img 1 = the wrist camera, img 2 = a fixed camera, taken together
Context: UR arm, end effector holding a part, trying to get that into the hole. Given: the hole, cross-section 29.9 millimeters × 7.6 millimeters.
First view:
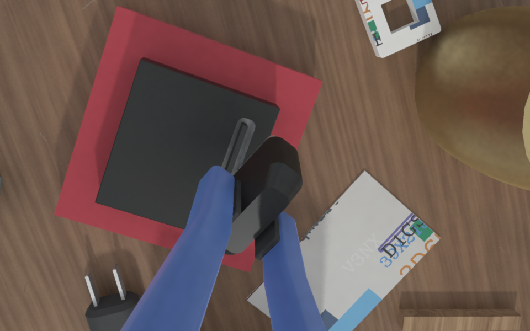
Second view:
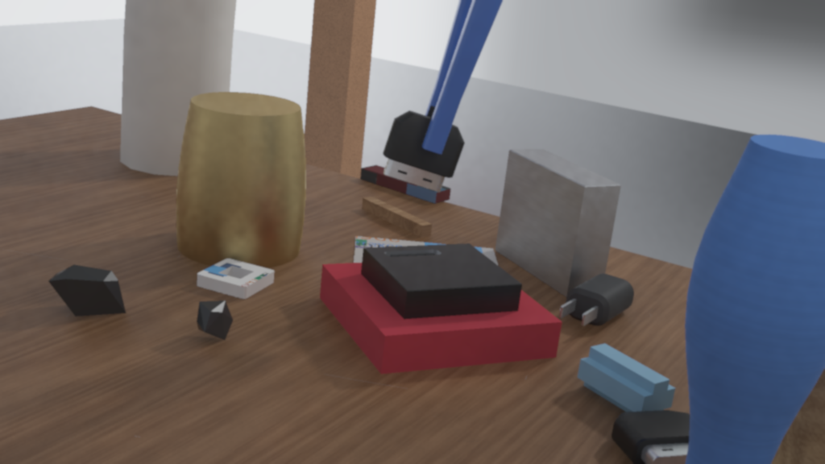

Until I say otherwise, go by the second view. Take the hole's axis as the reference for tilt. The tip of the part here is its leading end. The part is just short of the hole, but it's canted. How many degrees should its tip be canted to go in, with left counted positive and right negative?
-13°

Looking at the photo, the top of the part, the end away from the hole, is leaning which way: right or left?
right

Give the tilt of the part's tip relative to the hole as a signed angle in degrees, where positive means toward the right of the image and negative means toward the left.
-13°

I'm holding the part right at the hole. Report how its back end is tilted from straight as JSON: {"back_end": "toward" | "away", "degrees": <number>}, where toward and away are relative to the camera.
{"back_end": "away", "degrees": 6}

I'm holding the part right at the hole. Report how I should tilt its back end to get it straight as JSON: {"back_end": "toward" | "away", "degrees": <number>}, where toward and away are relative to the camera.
{"back_end": "toward", "degrees": 6}

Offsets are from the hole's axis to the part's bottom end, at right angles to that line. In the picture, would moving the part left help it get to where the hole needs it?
No

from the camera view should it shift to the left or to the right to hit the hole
to the right
